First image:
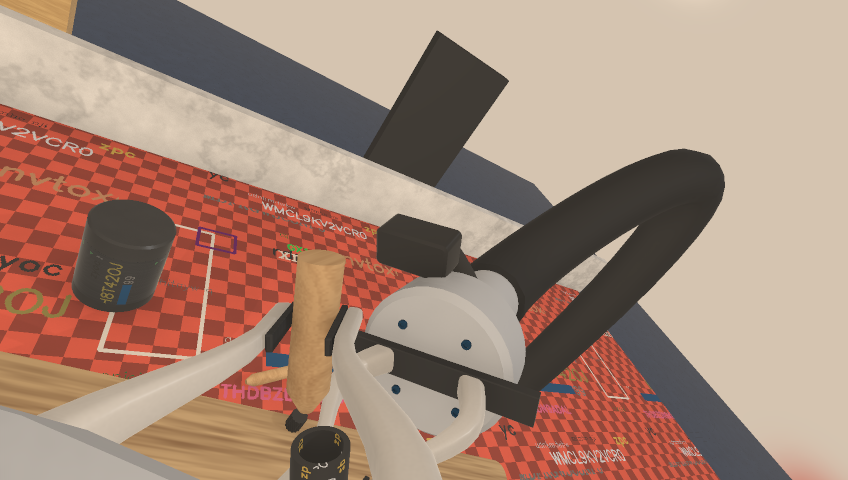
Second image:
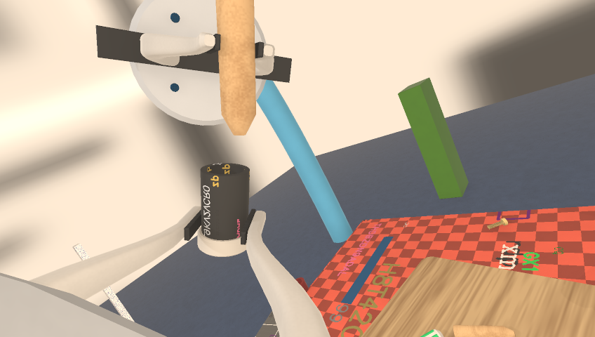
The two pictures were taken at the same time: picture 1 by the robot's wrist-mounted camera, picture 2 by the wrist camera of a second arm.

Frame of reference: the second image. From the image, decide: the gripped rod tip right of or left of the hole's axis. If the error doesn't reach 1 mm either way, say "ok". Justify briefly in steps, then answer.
Tip at (239, 134), hole at (225, 169)
Gap along the axis ≈ 12.6 mm
Pushed straight in, it lands at (239, 168)
Its miss has a component of 13.4 px right
Scale that way ≈ 2.77 px/mm
Offset = 13.4 / 2.77 = 4.8 mm
Answer: Right

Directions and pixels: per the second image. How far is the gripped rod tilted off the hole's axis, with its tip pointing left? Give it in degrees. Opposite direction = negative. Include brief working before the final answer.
Tip at (239, 134)
30 mm back along its center line: (236, 45)
If it were straight, that would be at (241, 45)
The difference has a component of 4.6 px left
At about 3.06 px/mm, that's 4.6 / 3.06 = 1.5 mm
Its tail end leans asin(1.5 / 30) = 3° that way, so its tip points right
Answer: -3

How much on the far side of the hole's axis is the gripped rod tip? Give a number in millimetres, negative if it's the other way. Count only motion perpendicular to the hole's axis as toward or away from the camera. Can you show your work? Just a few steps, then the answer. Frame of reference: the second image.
The second image: tip at (239, 134), hole at (225, 169)
The first image: tip at (306, 408), hole at (321, 445)
Let g be the gap along the axis, d the offset away from the second image's camera, and s the offset to the right in the second image
s ≈ 4.8 mm
In the second image it looks 12.5 mm out along the axis: 0.96 g + 0.27 d - 0.01 s = 12.5
In the first image it looks 9.9 mm out along the axis: 0.75 g - 0.61 d + 0.25 s = 9.9
Solving: g = 12.7 mm, d = 1.3 mm
Answer: +1.3
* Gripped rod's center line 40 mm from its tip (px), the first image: (319, 282)
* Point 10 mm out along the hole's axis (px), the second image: (225, 142)
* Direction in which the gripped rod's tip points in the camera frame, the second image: [-0.02, 0.96, 0.26]
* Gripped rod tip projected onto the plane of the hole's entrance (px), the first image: (304, 445)

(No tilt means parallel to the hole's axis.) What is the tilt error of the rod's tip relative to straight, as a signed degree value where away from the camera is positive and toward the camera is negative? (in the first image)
+2°

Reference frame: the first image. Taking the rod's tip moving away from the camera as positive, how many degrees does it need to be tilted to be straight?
-2°
